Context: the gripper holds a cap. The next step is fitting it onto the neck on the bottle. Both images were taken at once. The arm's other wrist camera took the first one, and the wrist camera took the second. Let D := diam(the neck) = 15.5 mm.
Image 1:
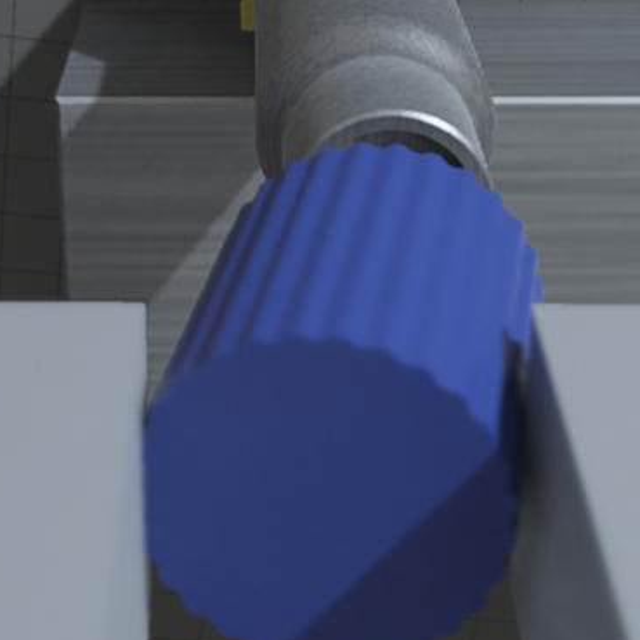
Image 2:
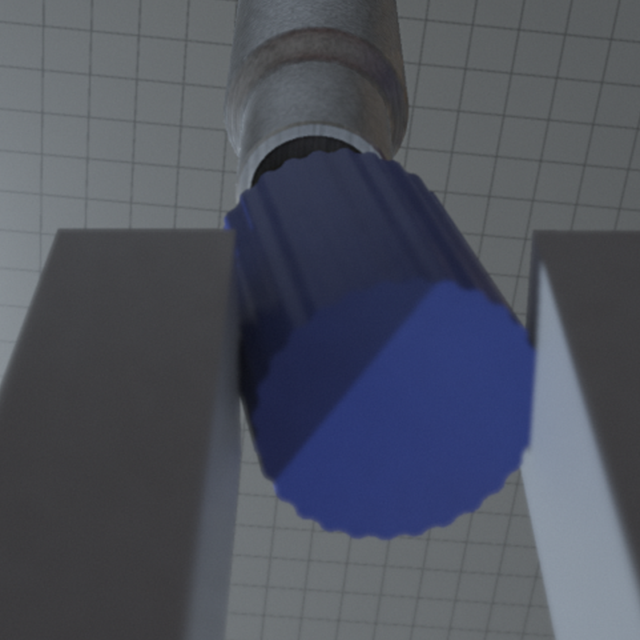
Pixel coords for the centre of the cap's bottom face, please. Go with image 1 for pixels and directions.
[379, 294]

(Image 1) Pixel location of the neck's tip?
[390, 212]

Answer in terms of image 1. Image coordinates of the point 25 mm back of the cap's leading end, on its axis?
[322, 499]

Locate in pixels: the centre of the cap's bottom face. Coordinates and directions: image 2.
[333, 265]

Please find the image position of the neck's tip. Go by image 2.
[315, 195]

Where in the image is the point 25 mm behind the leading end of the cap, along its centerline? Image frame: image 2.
[398, 407]

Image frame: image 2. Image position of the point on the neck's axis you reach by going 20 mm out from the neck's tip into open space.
[314, 303]

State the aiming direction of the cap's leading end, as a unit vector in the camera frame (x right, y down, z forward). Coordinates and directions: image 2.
[-0.21, -0.41, 0.89]

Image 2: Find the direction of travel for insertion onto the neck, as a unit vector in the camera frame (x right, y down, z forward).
[-0.03, -0.49, 0.87]

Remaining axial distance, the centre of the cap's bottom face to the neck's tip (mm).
14.4 mm

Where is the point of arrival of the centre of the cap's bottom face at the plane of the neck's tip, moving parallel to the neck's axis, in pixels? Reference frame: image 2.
[332, 190]

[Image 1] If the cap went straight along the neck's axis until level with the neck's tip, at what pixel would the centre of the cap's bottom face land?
[368, 219]

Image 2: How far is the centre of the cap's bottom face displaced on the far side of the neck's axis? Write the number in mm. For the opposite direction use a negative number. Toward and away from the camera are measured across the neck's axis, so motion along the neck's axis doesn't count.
-0.5

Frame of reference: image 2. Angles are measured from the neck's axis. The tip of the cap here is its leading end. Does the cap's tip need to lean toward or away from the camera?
It needs to lean toward the camera.

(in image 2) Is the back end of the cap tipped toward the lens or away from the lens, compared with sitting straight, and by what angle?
Toward the lens, 5°

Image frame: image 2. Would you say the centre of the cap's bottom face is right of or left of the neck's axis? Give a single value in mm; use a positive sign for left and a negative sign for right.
-1.6

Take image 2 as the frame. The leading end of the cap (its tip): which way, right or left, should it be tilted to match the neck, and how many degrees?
Right, 10°

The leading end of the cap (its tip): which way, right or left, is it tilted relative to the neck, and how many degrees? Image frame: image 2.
Left, 10°

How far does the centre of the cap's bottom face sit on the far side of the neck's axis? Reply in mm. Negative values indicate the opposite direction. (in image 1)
0.2
